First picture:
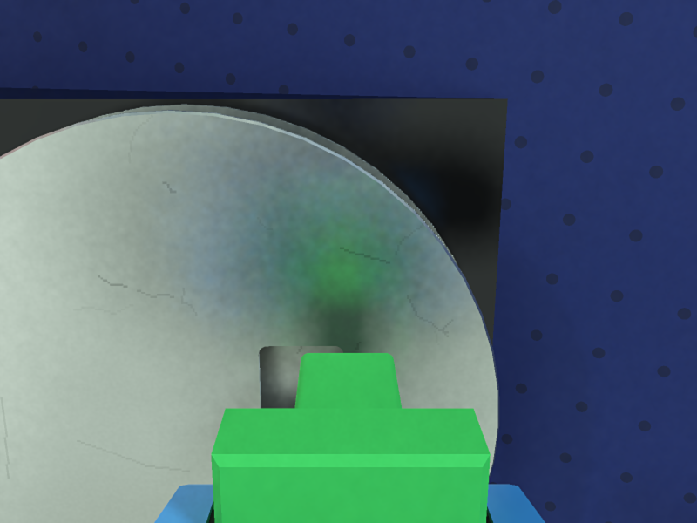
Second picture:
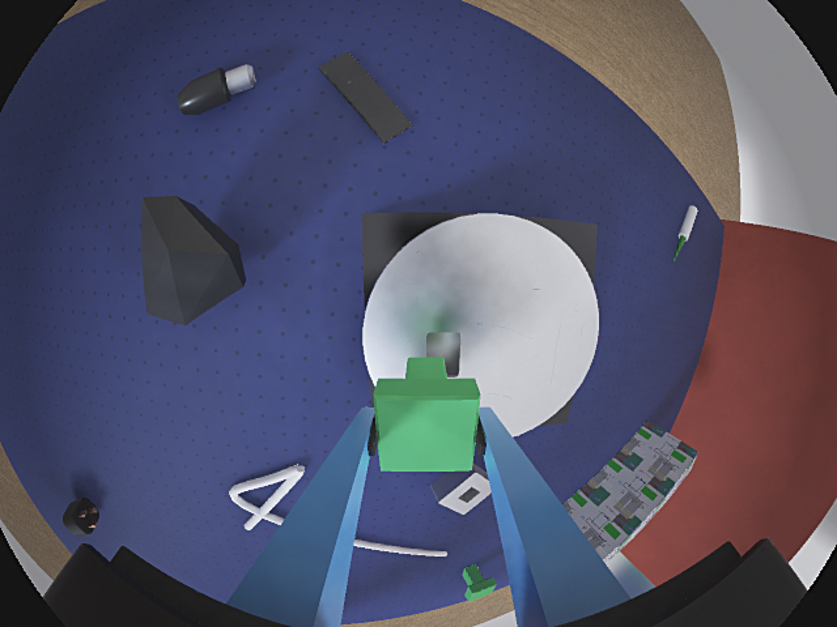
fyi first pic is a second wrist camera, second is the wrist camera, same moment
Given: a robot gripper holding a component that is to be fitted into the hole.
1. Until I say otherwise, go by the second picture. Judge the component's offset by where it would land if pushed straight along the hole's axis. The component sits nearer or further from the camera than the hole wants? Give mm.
Further, 4.8 mm.
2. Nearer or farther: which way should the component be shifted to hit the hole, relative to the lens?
Nearer
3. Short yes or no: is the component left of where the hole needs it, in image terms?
Yes
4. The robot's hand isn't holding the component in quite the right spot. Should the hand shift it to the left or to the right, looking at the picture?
It should shift it to the right.
